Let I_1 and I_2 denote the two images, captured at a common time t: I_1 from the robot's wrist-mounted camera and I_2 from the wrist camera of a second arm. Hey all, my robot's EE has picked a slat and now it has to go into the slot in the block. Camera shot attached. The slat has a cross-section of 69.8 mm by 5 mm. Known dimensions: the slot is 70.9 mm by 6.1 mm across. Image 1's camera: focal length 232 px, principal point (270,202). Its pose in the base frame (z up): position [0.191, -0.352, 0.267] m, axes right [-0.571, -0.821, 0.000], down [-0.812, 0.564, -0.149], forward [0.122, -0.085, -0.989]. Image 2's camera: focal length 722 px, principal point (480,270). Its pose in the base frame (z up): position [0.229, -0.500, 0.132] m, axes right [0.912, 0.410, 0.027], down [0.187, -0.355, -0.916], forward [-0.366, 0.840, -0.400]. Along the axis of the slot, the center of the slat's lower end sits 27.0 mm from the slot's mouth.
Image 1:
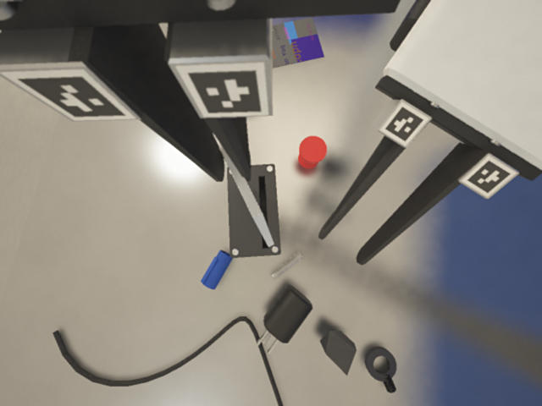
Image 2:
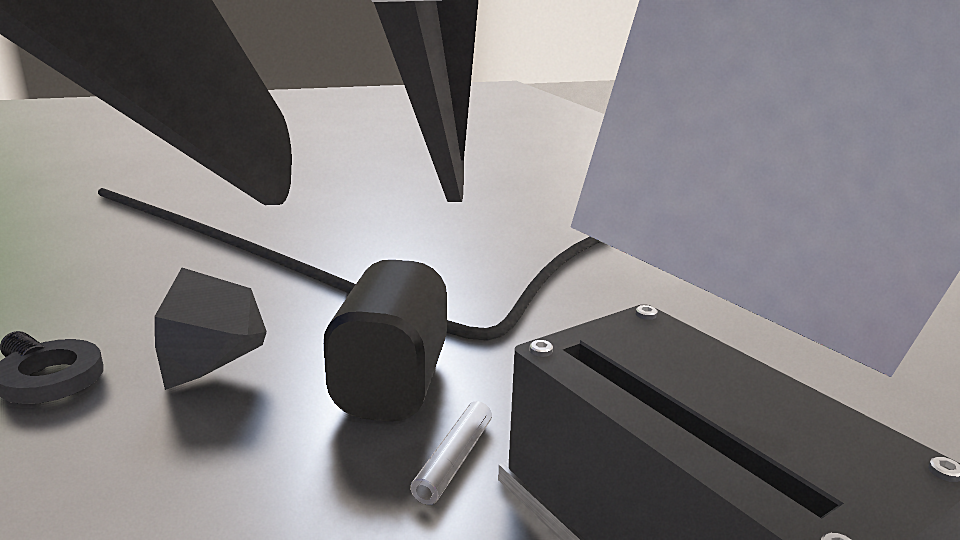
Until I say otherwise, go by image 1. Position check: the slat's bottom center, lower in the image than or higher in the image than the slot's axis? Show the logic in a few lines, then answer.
Bottom at (253,209), slot at (263,211)
Gap along the axis ≈ 27.0 mm
Pushed straight in, it lands at (255,212)
Its miss has a component of 1.3 px toward the bottom of the picture
Scale that way ≈ 1.02 px/mm
Offset = 1.3 / 1.02 = 1.3 mm
Answer: lower
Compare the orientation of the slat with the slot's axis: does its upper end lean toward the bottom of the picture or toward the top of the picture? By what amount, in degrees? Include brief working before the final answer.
Bottom at (253,209)
50 mm back along its center line: (242,184)
If it were straight, that would be at (247,199)
The difference has a component of 15.3 px toward the top of the picture
At about 1.51 px/mm, that's 15.3 / 1.51 = 10.1 mm
Its upper end leans asin(10.1 / 50) = 12° that way, so its bottom points toward the bottom of the picture
Answer: up, 12°
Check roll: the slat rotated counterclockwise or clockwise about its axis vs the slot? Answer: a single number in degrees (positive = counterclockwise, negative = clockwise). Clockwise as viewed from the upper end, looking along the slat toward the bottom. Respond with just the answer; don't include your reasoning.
23
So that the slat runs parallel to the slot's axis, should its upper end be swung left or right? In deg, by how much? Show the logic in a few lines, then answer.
Bottom at (253,209)
50 mm back along its center line: (242,184)
If it were straight, that would be at (247,199)
The difference has a component of 6.3 px left
At about 1.54 px/mm, that's 6.3 / 1.54 = 4.1 mm
Its upper end leans asin(4.1 / 50) = 5° that way, so its bottom points right
Answer: right, 5°
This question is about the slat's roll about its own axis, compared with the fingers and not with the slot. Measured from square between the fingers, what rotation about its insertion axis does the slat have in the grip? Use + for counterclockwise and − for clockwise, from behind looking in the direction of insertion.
26°
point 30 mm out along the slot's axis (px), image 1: (262,207)
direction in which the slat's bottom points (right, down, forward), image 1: [0.08, 0.34, 0.94]
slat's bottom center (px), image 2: (719,291)
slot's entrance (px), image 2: (678,413)
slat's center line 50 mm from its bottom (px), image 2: (825,56)
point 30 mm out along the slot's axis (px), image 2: (699,288)
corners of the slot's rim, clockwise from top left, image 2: (562,347), (579,341), (839,502), (820,515)
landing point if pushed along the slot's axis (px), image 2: (700,400)
